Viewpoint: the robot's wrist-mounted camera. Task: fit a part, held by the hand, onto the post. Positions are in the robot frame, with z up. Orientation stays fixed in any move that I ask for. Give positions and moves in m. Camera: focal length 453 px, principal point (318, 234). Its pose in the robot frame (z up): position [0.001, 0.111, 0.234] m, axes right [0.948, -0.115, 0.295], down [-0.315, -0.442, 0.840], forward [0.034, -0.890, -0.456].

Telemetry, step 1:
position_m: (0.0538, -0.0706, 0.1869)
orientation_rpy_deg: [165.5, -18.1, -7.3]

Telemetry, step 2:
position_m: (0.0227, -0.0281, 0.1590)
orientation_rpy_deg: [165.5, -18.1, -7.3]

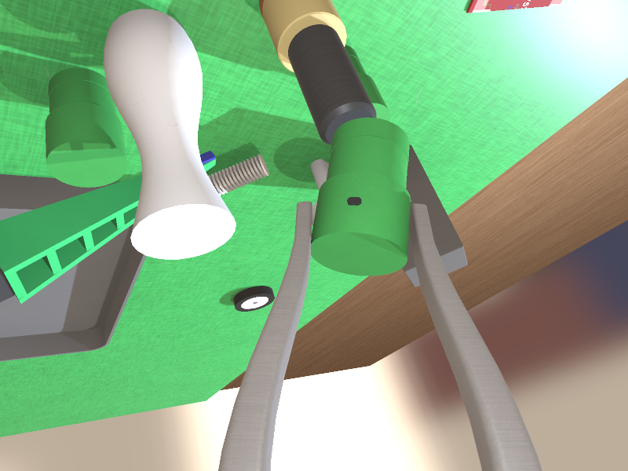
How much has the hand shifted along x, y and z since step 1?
(-0.0311, 0.0425, -0.0279)
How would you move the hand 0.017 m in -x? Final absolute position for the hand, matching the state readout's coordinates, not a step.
(0.0057, -0.0281, 0.1590)
